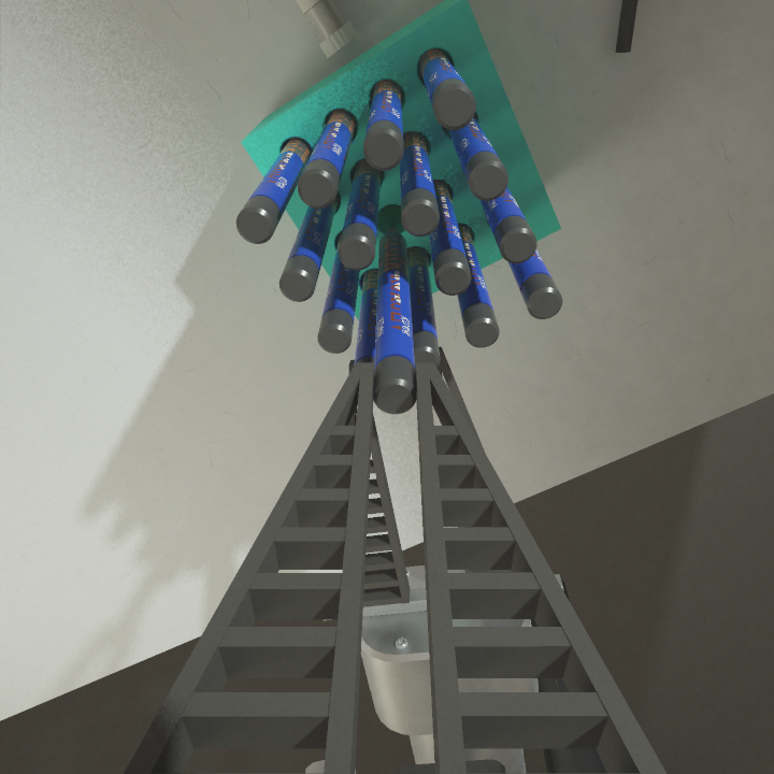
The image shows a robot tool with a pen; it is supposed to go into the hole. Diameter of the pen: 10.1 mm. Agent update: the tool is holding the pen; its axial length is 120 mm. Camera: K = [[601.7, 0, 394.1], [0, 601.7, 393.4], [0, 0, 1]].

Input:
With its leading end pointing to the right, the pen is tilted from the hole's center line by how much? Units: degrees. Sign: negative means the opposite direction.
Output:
0

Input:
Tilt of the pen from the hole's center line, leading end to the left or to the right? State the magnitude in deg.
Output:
0°

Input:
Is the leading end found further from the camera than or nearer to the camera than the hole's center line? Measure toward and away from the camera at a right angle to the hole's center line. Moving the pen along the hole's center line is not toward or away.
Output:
further

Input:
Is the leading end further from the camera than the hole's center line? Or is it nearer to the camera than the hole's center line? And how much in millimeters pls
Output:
1.2 mm further
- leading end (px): (392, 226)
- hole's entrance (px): (392, 220)
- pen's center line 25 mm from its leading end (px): (393, 249)
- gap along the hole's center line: 3.6 mm
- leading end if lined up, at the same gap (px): (392, 223)
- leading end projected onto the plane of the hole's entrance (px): (392, 223)
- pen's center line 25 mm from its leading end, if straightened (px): (392, 249)
